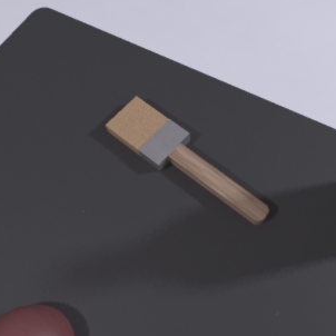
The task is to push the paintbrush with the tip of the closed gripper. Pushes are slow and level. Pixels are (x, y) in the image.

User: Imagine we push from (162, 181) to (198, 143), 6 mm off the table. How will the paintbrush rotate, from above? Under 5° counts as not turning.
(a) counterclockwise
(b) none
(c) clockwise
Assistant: a
